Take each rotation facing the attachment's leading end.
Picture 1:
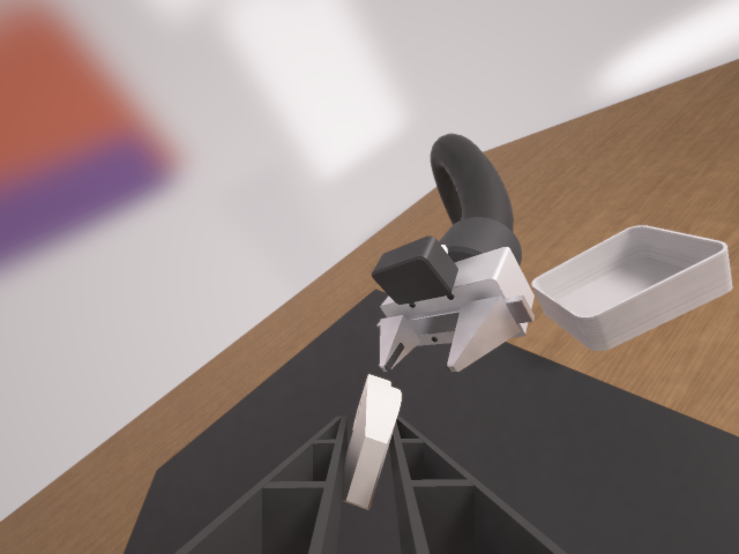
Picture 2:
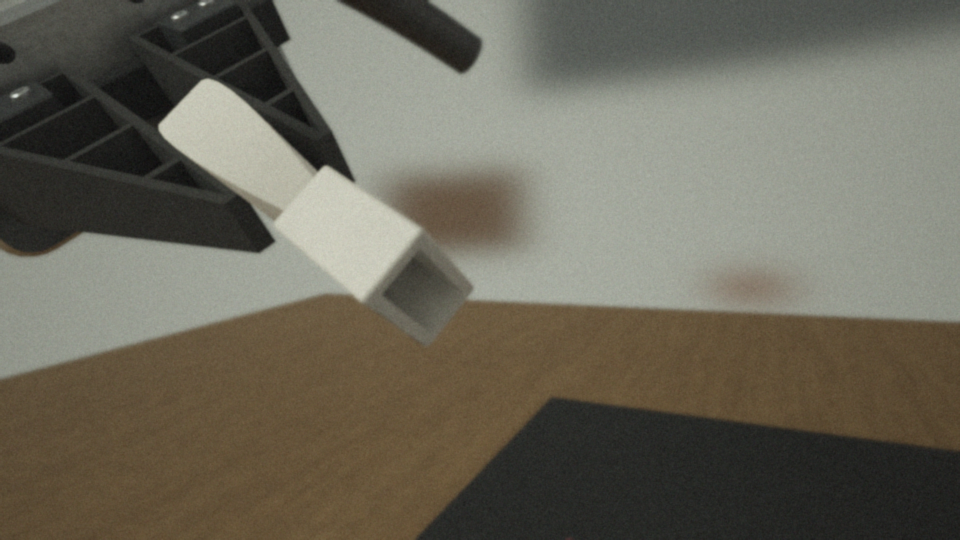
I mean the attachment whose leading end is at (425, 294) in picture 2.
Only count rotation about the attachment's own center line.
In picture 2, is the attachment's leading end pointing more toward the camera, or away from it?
toward
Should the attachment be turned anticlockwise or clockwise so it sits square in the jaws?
clockwise
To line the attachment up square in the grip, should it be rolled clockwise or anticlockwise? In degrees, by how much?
clockwise, 18°
